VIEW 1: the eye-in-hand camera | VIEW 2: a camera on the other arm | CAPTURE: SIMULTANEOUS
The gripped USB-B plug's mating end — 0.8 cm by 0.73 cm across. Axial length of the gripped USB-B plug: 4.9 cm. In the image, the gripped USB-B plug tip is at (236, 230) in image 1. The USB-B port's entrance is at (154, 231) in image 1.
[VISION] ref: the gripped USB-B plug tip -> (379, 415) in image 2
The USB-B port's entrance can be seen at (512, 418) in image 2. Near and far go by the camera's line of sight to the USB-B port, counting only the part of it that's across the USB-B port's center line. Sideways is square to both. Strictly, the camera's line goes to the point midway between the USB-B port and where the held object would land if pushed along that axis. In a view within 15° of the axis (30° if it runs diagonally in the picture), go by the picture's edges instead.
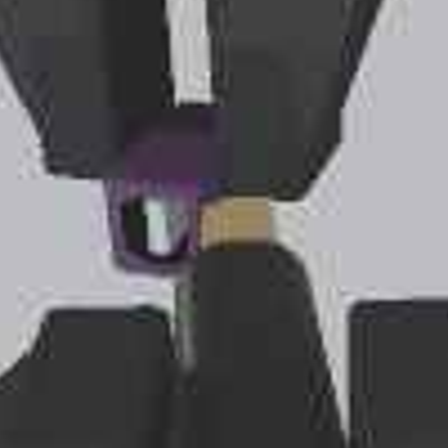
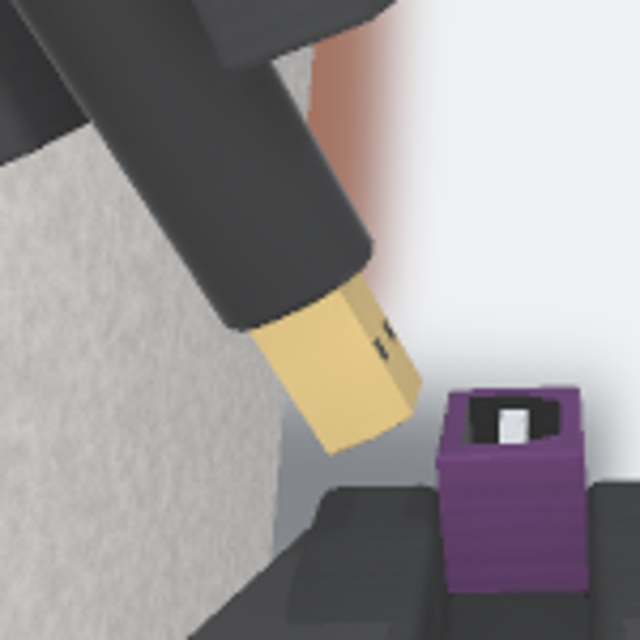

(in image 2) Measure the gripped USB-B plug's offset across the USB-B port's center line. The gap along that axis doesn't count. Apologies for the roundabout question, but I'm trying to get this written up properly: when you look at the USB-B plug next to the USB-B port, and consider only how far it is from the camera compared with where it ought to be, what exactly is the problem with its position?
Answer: It's too close to the camera

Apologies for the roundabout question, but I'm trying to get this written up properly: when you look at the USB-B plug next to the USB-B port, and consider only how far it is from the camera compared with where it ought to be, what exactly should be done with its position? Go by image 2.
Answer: Move it farther from the camera

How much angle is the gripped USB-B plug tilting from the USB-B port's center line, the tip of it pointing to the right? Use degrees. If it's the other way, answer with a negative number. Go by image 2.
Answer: +22.8

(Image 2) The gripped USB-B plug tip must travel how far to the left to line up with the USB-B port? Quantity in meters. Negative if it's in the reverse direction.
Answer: -0.0107

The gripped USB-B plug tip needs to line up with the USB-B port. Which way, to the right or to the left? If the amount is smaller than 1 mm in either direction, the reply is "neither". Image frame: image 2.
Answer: right
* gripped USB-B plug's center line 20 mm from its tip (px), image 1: (247, 334)
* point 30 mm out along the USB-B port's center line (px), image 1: (14, 393)
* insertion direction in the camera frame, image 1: [0.31, -0.43, 0.85]
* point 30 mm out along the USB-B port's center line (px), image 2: (491, 38)
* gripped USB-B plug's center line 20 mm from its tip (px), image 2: (246, 196)
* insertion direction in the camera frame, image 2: [0.05, 0.90, 0.43]
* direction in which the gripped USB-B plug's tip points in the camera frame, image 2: [0.43, 0.81, 0.39]
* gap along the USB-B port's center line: 0.0018 m
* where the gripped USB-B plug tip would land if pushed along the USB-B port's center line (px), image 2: (382, 435)
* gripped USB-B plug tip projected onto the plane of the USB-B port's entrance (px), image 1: (241, 222)

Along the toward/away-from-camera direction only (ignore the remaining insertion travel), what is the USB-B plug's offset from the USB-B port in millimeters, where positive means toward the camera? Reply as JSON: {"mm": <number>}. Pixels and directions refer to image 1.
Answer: {"mm": 8.3}

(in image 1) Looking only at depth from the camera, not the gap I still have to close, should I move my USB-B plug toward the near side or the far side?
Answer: Toward the far side.
